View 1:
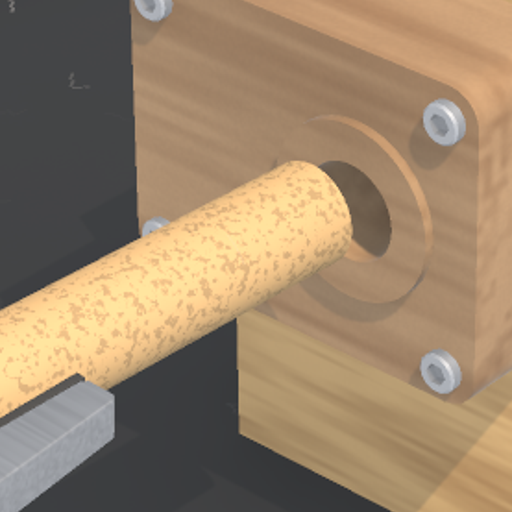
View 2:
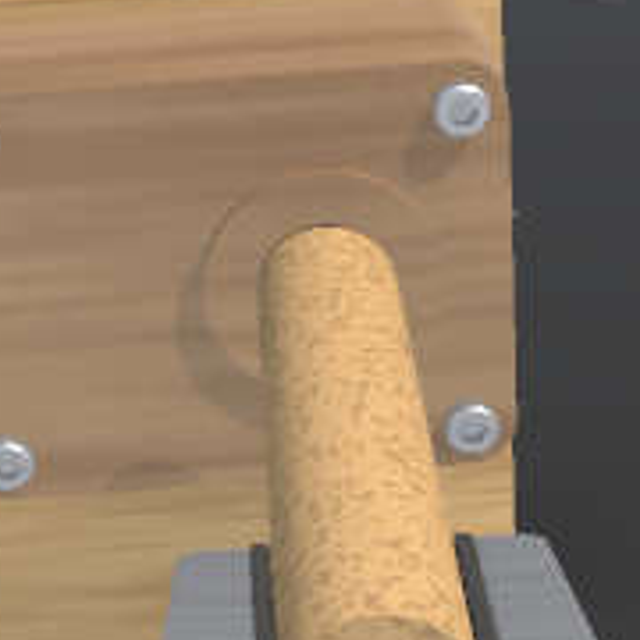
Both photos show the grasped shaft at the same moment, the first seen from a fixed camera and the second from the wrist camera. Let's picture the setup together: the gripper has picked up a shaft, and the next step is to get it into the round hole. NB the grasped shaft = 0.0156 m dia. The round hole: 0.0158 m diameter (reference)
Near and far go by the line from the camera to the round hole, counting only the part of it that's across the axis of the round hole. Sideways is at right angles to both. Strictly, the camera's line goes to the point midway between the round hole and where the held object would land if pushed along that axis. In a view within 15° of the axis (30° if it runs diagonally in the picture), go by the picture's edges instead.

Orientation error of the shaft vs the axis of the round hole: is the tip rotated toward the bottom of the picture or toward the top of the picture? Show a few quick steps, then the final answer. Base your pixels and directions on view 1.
Tip at (310, 212)
50 mm back along its center line: (47, 353)
If it were straight, that would be at (51, 364)
The difference has a component of 11.0 px toward the top of the picture
At about 7.75 px/mm, that's 11.0 / 7.75 = 1.4 mm
Its back end leans asin(1.4 / 50) = 2° that way, so its tip points toward the bottom of the picture
Final answer: Down
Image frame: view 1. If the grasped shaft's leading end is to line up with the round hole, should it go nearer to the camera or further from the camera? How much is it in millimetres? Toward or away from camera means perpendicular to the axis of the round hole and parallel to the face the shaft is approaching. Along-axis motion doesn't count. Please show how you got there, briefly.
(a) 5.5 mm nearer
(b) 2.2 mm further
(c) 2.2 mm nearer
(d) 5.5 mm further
View 1: tip at (310, 212), round hole at (349, 211)
View 2: tip at (327, 291), round hole at (325, 286)
Let g be the gap along the axis, d the offset away from view 1's camera, and s the offset downward in view 1
s ≈ -2.7 mm
In view 1 it looks 4.7 mm out along the axis: 0.77 g + 0.64 d = 4.7
In view 2 it looks 0.1 mm across the axis (right is positive): -0.79 d + 0.61 s = 0.1
Solving: g = 7.9 mm, d = -2.2 mm
Final answer: b
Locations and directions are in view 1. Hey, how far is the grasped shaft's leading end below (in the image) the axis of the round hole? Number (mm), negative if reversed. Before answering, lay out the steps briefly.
Tip at (310, 212), round hole at (349, 211)
Gap along the axis ≈ 8.0 mm
Pushed straight in, it lands at (348, 190)
Its miss has a component of 19.0 px toward the top of the picture
Scale that way ≈ 7.06 px/mm
Offset = 19.0 / 7.06 = 2.7 mm
Final answer: -2.7
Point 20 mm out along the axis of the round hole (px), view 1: (253, 268)
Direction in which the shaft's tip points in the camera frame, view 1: [0.63, -0.32, 0.71]
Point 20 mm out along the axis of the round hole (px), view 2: (338, 373)
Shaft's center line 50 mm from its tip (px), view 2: (360, 542)
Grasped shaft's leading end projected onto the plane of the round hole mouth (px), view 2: (322, 259)
